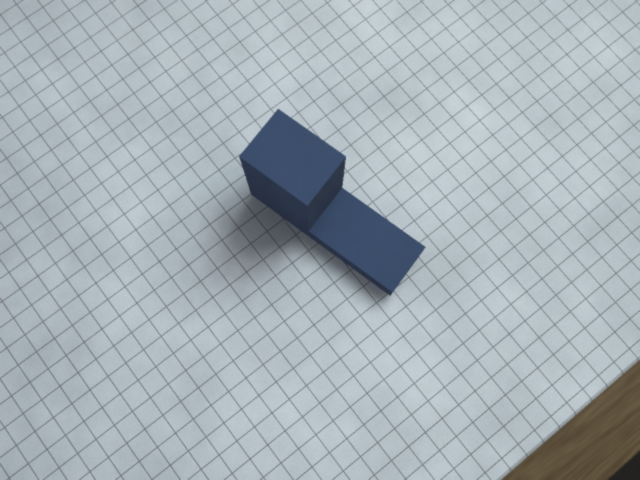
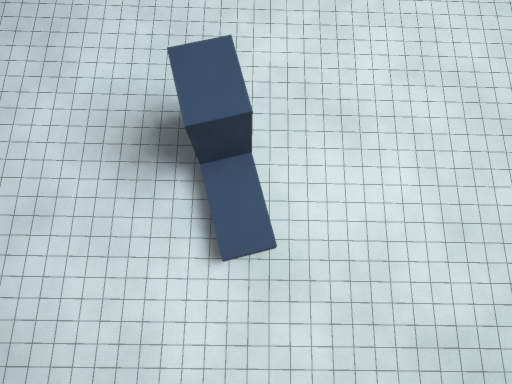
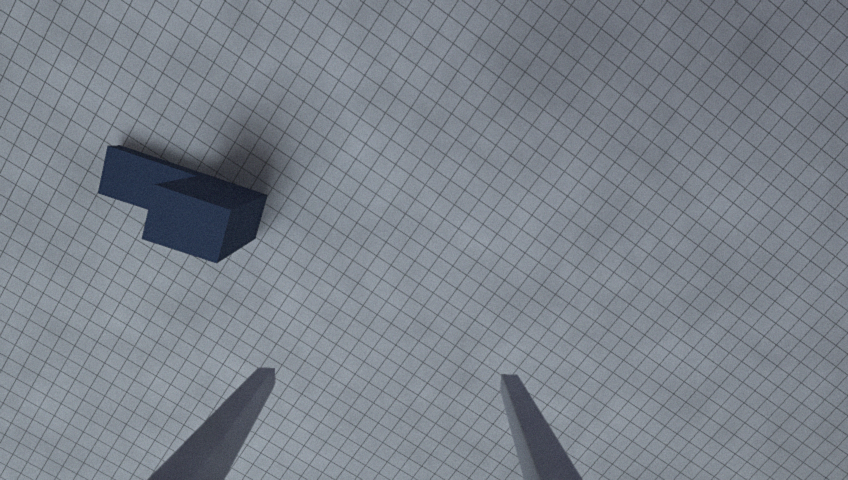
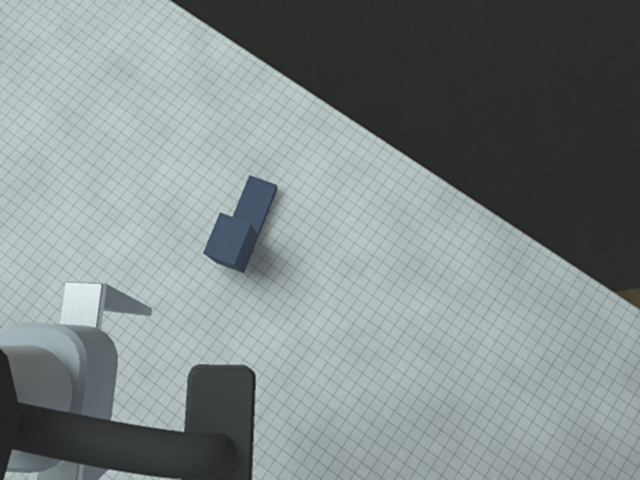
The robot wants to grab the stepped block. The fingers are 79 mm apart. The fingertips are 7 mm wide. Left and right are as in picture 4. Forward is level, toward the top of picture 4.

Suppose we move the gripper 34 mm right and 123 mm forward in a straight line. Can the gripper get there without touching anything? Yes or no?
Yes
